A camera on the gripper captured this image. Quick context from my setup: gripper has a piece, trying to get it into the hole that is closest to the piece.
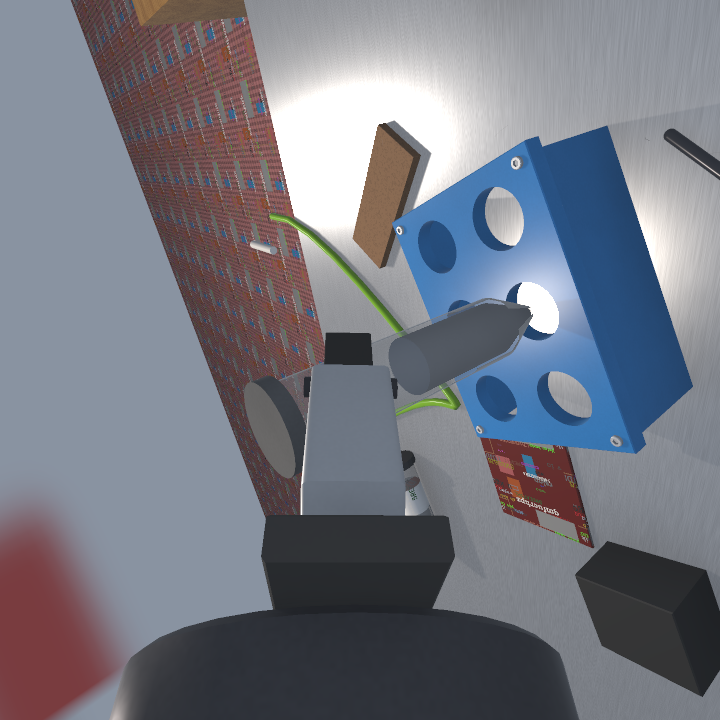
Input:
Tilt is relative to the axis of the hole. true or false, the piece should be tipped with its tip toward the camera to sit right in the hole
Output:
true

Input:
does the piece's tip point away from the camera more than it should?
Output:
yes

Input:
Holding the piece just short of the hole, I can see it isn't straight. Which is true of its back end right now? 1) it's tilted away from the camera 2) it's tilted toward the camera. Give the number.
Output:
2

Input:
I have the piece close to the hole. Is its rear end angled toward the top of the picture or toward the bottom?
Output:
Top

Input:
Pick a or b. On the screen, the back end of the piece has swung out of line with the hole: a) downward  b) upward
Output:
b
